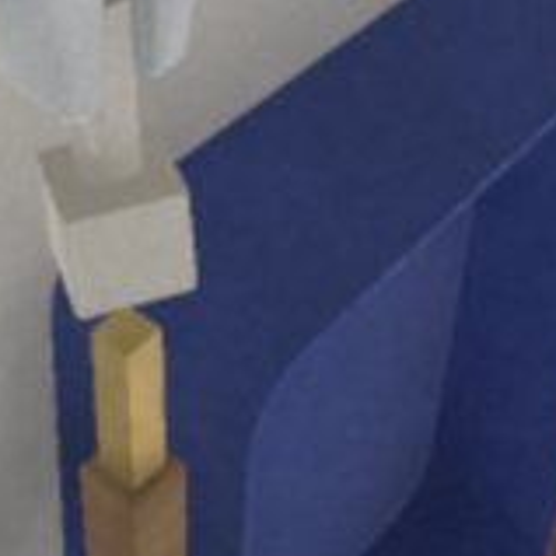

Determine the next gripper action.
Swing the held part's back end 4 degrees to the right and 5 degrees toward the viewer, pivoting on its leading end. Twist it 31 degrees anticlockwise, as seen from its back end. Then guide it straight on.
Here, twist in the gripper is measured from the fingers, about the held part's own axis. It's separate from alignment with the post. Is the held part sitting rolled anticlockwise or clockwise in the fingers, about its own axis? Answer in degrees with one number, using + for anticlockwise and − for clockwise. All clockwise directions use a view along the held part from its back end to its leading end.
-31
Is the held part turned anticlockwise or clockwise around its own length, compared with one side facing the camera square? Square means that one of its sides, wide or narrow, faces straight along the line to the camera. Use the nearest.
anticlockwise
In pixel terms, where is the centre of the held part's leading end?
(122, 266)
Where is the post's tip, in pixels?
(126, 330)
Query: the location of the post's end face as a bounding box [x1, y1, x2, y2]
[91, 303, 161, 357]
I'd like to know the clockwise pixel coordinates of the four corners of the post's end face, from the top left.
(91, 331), (125, 303), (161, 328), (127, 357)
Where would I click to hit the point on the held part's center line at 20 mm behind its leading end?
(102, 120)
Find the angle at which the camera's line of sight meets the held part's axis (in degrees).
49 degrees
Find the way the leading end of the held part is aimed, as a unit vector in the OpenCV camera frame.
[0.12, 0.86, 0.49]
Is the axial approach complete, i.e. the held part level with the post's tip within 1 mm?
no
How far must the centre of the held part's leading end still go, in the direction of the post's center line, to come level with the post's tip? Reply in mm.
10.0 mm
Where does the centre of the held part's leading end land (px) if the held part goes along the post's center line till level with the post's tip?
(125, 327)
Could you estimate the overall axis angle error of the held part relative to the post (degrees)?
6 degrees
